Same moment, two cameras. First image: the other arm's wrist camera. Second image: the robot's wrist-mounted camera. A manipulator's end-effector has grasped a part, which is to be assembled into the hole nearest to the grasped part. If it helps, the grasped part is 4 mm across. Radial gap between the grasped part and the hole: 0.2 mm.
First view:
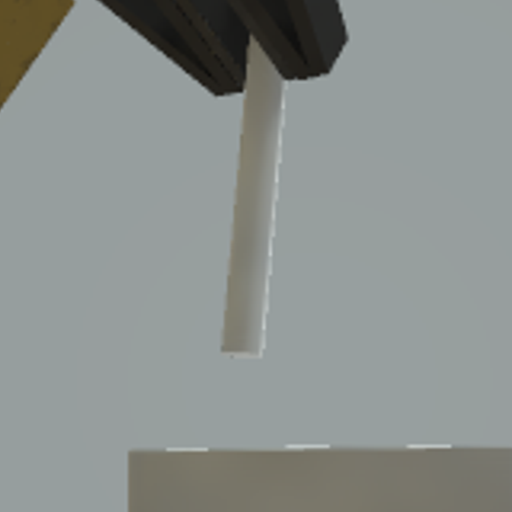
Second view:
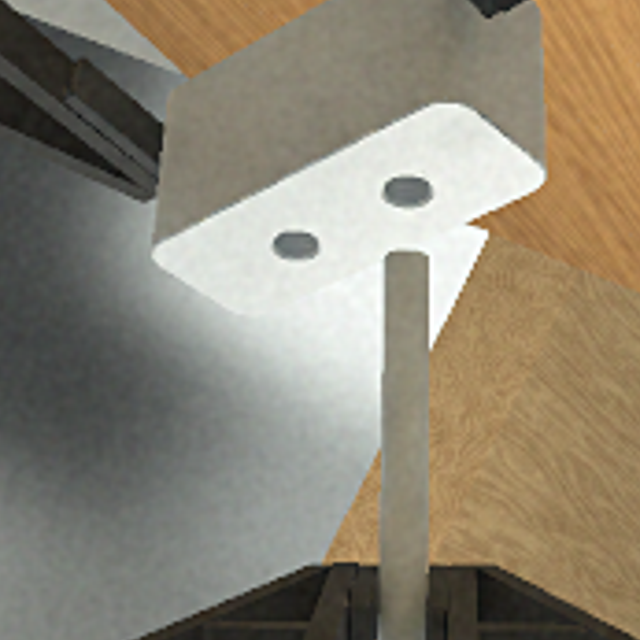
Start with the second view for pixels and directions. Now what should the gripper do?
Swing the part's tail end 9° toward the camera, pivoting on its tip. Shift the part 2 mm away from the camera. Then push it straight in.
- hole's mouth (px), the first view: (258, 447)
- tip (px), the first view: (241, 355)
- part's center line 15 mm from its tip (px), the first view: (255, 203)
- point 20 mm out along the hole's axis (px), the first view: (255, 241)
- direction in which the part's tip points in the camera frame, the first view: [-0.08, 0.98, -0.15]
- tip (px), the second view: (406, 259)
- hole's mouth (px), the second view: (407, 192)
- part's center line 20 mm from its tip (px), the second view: (404, 477)
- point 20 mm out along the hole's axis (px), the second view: (404, 381)
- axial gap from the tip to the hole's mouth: 9 mm
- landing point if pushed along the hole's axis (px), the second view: (408, 178)
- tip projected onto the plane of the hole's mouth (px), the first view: (242, 448)

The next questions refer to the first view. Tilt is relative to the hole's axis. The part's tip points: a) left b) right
a

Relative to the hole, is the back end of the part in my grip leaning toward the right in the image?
Yes

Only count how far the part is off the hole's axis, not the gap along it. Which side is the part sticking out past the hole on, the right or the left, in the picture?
left

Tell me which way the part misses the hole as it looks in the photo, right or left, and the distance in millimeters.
Left, 1 millimeter
